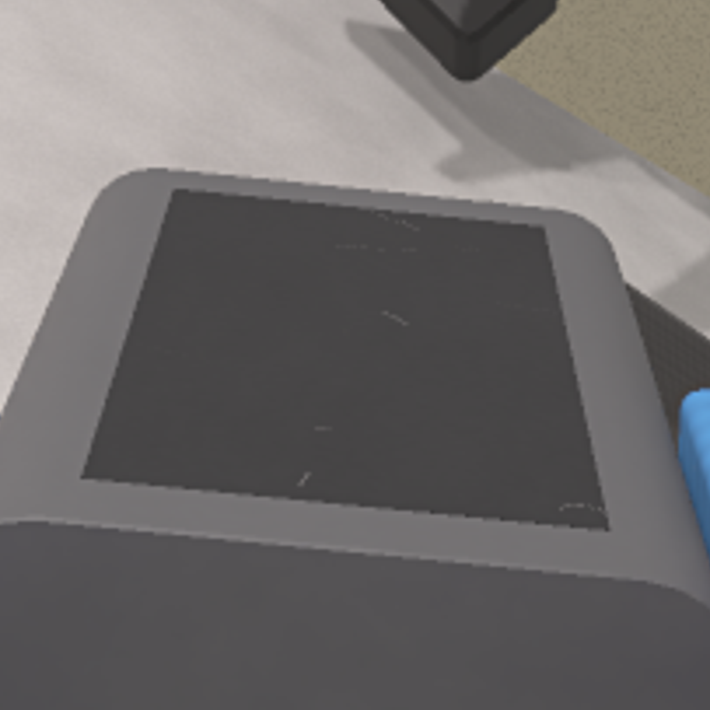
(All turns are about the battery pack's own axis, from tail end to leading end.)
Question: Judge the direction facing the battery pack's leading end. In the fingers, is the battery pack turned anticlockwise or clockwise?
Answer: anticlockwise

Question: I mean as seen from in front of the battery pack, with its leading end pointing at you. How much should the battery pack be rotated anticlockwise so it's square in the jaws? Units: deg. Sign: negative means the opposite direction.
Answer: -7

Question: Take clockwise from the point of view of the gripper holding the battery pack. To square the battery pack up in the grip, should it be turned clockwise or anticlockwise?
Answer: anticlockwise
